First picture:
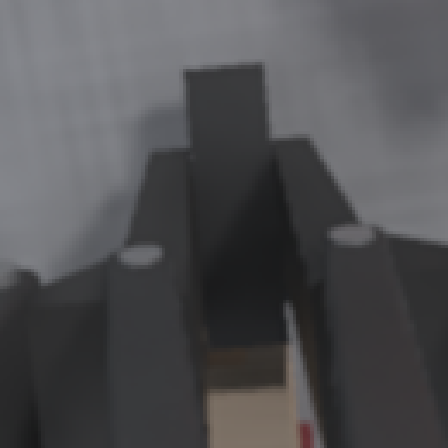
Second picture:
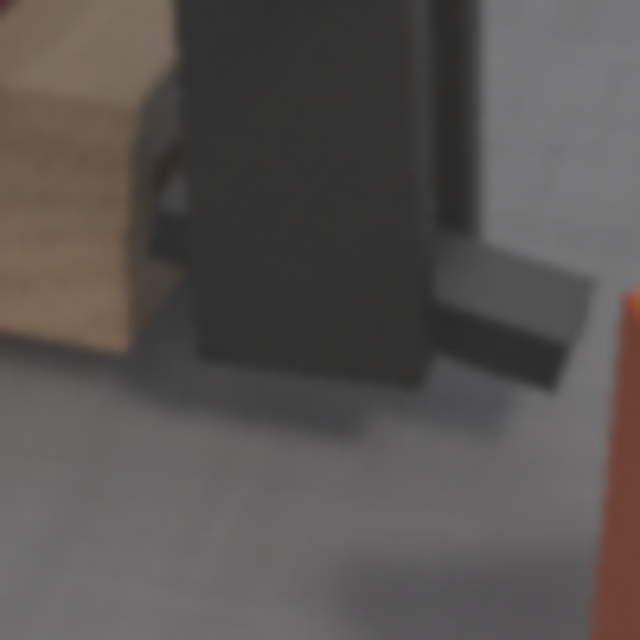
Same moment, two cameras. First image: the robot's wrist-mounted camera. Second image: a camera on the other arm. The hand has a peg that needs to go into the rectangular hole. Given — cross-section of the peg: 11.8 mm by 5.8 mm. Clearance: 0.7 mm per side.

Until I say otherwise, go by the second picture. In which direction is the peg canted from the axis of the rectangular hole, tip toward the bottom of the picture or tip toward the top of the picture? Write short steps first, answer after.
Tip at (170, 200)
30 mm back along its center line: (472, 301)
If it were straight, that would be at (479, 256)
The difference has a component of 46.5 px toward the bottom of the picture
At about 10.89 px/mm, that's 46.5 / 10.89 = 4.3 mm
Its rear end leans asin(4.3 / 30) = 8° that way, so its tip points toward the top of the picture
=> up

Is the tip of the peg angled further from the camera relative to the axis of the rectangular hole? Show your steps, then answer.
If it were straight, the peg would be seen about 74° from end-on
It's seen about 79° from end-on
Its rear end leans 79 - 74 = 5° further from the camera, so its tip points nearer to the camera
=> no

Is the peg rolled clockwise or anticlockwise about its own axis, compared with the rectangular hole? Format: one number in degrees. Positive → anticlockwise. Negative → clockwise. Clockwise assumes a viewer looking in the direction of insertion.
4

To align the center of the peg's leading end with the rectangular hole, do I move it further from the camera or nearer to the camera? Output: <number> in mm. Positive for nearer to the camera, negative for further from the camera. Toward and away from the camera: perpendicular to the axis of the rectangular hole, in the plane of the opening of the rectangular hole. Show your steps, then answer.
The second picture: tip at (170, 200), rectangular hole at (175, 169)
The first picture: tip at (248, 343), rectangular hole at (200, 358)
Let g be the gap along the axis, d the offset away from the second picture's camera, and s the offset downward in the second picture
s ≈ 3.0 mm
In the second picture it looks 0.1 mm out along the axis: 0.96 g + 0.27 d = 0.1
In the first picture it looks 7.2 mm across the axis (right is positive): -0.84 d + 0.54 s = 7.2
Solving: g = 2.0 mm, d = -6.6 mm
=> -6.6

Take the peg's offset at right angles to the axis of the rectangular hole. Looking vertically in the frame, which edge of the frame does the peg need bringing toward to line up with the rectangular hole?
The top edge
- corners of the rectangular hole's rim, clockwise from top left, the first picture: (158, 352), (246, 346), (245, 365), (153, 371)
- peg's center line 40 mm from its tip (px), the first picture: (223, 67)
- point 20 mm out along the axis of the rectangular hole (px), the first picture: (187, 225)
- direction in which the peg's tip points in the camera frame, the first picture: [0.09, 0.99, -0.06]
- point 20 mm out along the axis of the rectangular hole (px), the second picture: (374, 204)
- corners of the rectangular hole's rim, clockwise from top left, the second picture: (198, 108), (195, 175), (151, 231), (154, 162)
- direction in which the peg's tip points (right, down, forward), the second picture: [-0.94, -0.29, 0.20]
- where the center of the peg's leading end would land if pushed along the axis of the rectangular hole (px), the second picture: (150, 197)
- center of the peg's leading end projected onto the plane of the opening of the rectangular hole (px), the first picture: (250, 356)

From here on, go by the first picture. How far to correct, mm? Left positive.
7.2 mm

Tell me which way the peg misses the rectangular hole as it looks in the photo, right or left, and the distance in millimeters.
Right, 7.2 millimeters
